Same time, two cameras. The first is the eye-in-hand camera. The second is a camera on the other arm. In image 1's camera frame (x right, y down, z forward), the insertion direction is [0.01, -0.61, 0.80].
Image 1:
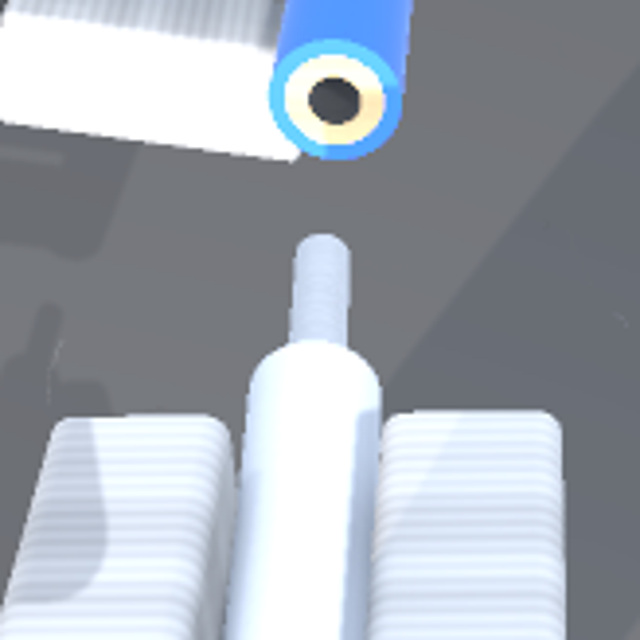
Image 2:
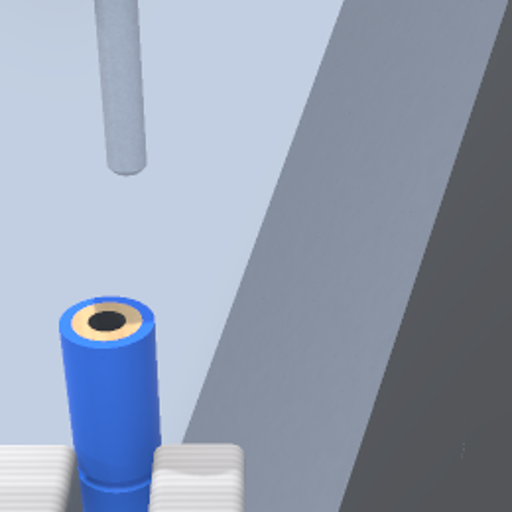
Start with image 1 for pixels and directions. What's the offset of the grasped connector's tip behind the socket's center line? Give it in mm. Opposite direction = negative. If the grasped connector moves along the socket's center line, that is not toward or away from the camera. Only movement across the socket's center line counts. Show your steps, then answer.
Image 1: tip at (323,252), socket at (334,100)
Image 2: tip at (127,170), socket at (106,321)
Let g be the gap along the axis, d the offset away from image 1's camera, and s the offset to the right in image 1
s ≈ 0.8 mm
In image 1 it looks 11.1 mm out along the axis: 0.47 g + 0.88 d = 11.1
In image 2 it looks 14.9 mm out along the axis: 0.85 g - 0.08 d + 0.53 s = 14.9
Solving: g = 17.3 mm, d = 3.3 mm
So: 3.3
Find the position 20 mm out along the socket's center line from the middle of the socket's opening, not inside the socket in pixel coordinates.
(315,231)
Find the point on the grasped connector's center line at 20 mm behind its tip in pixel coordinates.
(313,412)
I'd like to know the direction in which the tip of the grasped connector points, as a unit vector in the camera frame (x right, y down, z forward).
[-0.03, -0.61, 0.79]
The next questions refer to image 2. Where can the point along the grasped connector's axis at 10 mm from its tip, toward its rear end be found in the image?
(120,68)
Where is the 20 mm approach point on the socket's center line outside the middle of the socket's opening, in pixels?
(91,148)
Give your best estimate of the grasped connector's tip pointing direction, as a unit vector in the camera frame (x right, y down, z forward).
[0.01, 0.79, 0.62]
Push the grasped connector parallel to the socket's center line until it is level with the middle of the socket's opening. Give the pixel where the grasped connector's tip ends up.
(137,317)
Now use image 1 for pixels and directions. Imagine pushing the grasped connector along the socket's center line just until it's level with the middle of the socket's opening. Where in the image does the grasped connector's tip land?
(339,138)
